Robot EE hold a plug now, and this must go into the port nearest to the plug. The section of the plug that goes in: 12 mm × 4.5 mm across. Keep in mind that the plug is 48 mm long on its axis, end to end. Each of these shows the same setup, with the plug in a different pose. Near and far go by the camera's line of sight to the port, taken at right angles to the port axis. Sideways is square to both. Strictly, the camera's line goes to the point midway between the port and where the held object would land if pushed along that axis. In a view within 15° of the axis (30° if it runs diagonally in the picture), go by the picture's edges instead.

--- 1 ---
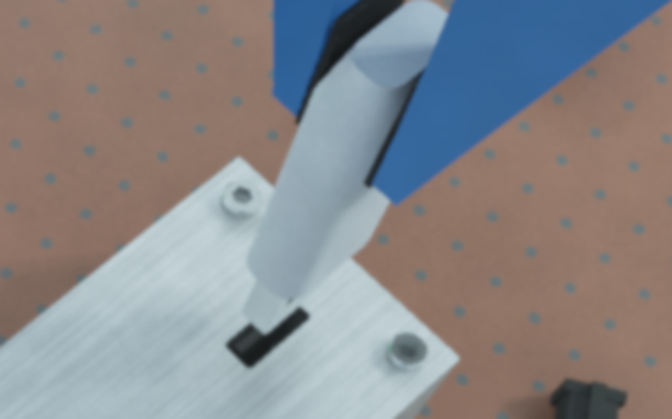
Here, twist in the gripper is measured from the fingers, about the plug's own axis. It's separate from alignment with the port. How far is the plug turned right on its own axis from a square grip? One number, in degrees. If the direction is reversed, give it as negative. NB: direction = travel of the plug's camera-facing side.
0
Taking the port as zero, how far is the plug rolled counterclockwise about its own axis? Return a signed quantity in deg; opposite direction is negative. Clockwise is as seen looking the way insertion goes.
0

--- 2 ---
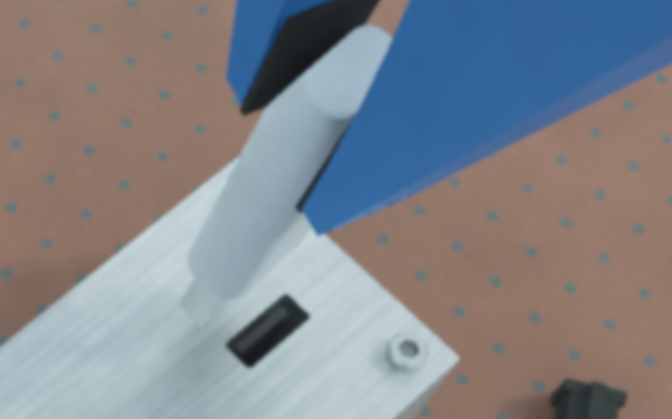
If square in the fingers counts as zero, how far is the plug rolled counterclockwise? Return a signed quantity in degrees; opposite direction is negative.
+17
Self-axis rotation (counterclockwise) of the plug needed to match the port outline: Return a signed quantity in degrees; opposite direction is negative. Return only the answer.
-2

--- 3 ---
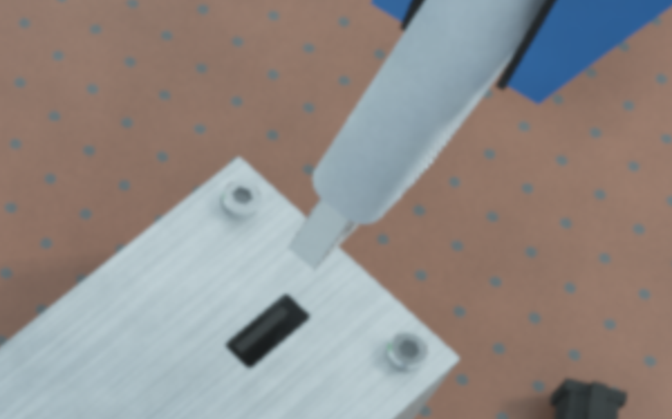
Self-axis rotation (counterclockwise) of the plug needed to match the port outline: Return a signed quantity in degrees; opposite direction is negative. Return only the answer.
-7

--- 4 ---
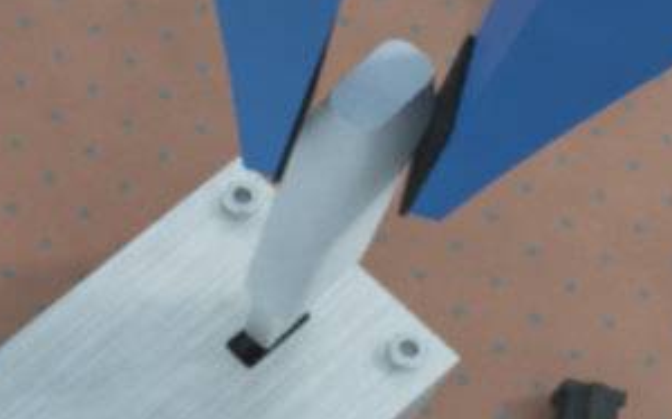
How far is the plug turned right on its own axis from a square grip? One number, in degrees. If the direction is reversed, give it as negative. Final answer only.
-28
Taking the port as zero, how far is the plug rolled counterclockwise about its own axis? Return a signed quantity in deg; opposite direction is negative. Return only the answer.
+2

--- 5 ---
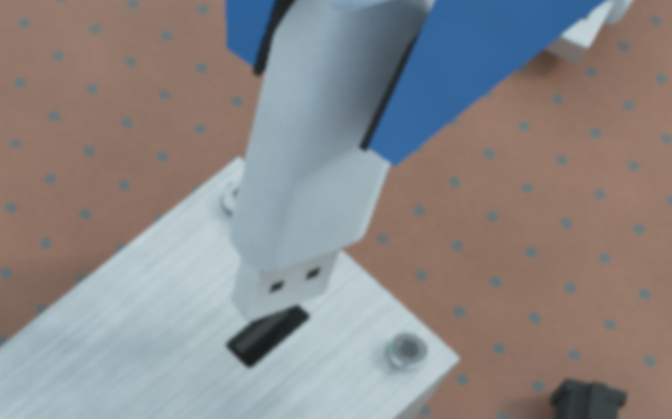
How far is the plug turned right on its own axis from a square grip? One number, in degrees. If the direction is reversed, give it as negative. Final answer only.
-27
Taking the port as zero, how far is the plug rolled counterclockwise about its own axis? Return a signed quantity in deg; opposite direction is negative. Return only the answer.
-19

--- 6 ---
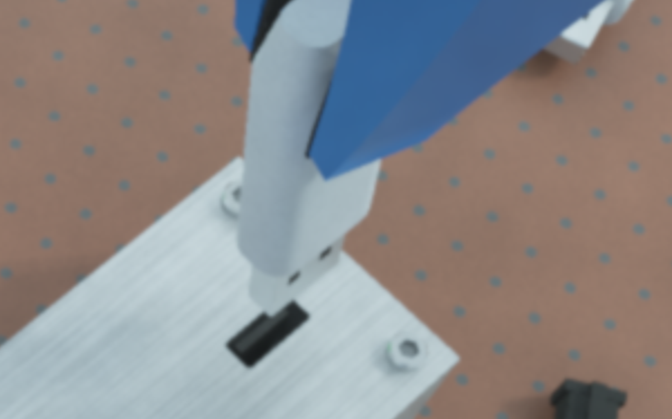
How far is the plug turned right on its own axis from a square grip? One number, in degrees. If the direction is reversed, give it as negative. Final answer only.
+15
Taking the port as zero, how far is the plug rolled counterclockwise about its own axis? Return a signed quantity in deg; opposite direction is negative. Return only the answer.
-4
